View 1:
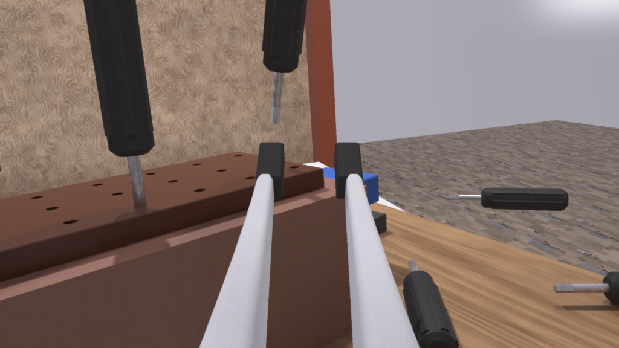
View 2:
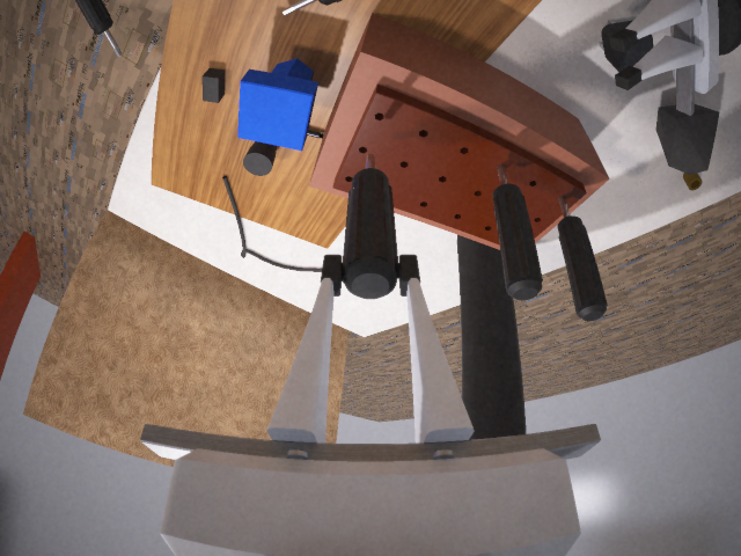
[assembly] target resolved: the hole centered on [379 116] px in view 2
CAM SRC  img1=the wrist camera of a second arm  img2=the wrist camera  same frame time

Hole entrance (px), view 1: [294, 167]
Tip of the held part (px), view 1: [274, 122]
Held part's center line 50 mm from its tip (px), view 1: [283, 35]
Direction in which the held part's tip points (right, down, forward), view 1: [-0.12, 0.91, 0.41]
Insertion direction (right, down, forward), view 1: [0.06, 0.97, 0.23]
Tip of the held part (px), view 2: [370, 157]
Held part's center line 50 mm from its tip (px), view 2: [370, 200]
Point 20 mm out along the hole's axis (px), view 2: [377, 134]
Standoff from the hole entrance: 25.8 mm
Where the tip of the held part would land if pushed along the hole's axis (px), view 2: [373, 132]
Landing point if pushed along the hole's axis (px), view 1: [278, 164]
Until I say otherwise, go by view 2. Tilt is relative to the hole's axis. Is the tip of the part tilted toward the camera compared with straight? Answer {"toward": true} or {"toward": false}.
{"toward": false}
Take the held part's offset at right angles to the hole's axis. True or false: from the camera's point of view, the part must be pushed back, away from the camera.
False
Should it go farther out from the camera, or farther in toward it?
Farther in toward the camera, 13.4 mm.
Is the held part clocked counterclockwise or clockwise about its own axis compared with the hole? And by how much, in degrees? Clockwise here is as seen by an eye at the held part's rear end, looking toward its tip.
Hard to tell from this view: probably between 2° counterclockwise and 33° counterclockwise. I'd look again from closer, or from another side.
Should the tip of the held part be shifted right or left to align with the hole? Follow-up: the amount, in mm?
Right, 2.3 mm
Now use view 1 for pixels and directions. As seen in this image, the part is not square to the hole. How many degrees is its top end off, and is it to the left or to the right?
10 degrees, to the right
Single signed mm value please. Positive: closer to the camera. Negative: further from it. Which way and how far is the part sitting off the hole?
-9.9
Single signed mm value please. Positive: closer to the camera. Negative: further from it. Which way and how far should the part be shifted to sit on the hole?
9.9
